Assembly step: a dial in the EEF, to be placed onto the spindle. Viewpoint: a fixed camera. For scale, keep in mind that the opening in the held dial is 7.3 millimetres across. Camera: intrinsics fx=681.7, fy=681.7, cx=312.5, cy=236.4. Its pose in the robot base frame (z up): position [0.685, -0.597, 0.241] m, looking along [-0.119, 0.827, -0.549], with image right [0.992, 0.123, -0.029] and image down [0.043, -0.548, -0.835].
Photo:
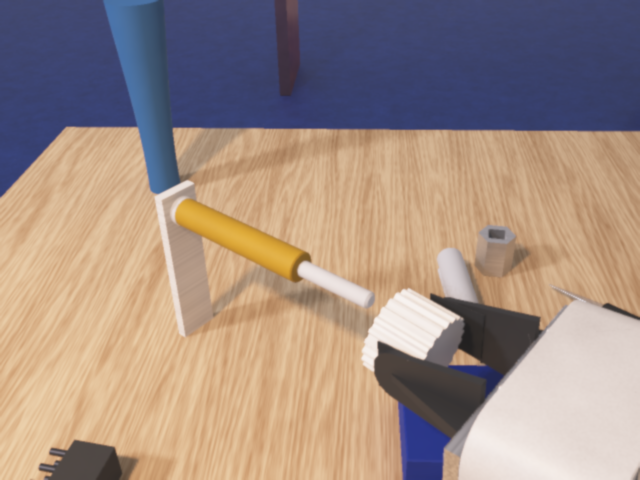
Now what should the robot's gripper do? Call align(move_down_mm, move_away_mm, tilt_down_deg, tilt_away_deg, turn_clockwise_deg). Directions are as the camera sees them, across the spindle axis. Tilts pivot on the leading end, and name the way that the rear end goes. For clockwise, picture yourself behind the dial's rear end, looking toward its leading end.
align(-6.3, -3.0, -4, -4, 0)
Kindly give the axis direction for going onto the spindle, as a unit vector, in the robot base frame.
[-0.84, 0.55, 0.00]
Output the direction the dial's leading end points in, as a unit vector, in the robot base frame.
[-0.83, 0.55, 0.10]
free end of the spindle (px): (371, 301)
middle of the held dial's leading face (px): (388, 328)
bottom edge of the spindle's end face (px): (368, 307)
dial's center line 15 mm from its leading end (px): (421, 348)
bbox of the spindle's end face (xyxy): [367, 295, 375, 307]
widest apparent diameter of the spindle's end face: 13 px
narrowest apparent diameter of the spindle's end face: 6 px
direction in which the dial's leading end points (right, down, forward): [-0.76, -0.42, 0.50]
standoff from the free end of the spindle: 10.2 mm
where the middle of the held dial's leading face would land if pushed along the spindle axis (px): (367, 317)
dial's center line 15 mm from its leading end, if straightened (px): (422, 344)
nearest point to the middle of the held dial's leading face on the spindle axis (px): (393, 311)
